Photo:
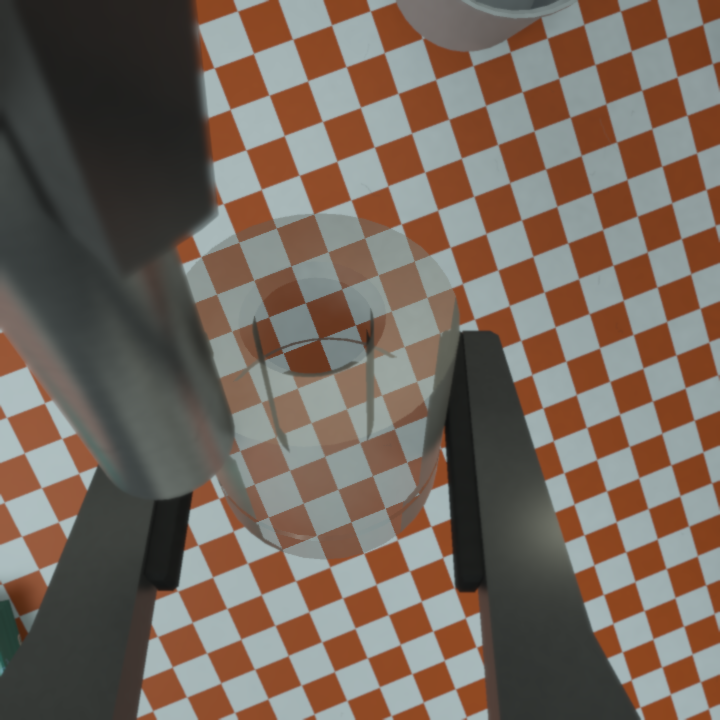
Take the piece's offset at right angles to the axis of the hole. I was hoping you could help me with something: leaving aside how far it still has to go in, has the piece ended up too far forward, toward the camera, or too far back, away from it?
forward
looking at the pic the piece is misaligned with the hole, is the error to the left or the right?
to the left
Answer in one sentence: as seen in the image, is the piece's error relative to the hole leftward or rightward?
Its error is leftward.
